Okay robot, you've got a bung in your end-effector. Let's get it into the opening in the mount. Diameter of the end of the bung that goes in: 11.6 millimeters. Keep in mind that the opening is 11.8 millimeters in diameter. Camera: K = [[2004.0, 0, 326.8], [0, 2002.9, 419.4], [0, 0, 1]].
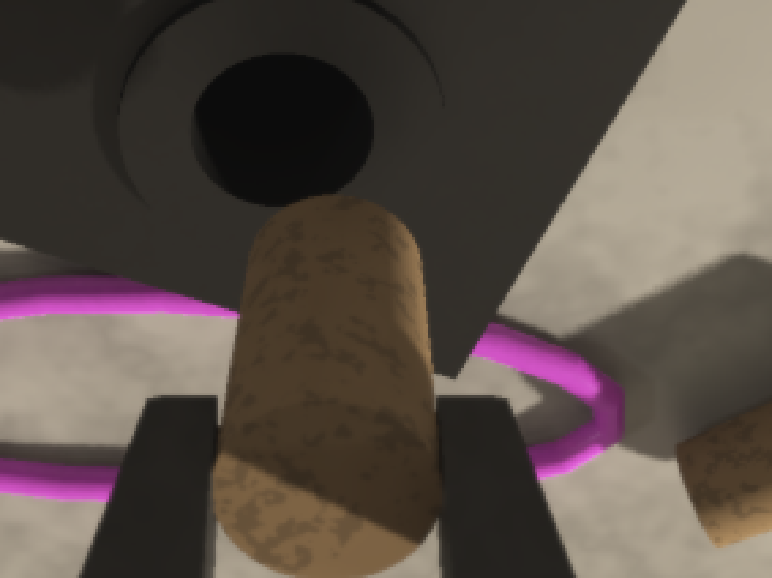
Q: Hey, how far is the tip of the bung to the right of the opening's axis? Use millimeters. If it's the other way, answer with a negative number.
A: +2.9
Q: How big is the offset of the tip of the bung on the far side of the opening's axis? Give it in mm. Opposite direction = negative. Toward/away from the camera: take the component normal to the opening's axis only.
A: +3.7
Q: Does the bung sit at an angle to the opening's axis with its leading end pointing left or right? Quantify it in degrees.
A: right, 3°
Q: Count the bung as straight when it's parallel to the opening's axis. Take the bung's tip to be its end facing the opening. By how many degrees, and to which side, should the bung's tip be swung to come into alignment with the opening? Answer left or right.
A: 3 degrees, left
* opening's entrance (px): (282, 132)
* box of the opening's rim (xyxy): [190, 53, 374, 207]
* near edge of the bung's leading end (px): (332, 195)
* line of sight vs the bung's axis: 32°
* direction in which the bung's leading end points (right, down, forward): [0.02, -0.60, 0.80]
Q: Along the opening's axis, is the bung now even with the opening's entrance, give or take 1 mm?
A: no
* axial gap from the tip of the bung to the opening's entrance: 9.8 mm
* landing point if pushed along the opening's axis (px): (329, 178)
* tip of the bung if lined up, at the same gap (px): (285, 223)
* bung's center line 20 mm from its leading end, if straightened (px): (348, 495)
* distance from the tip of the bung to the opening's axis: 4.7 mm
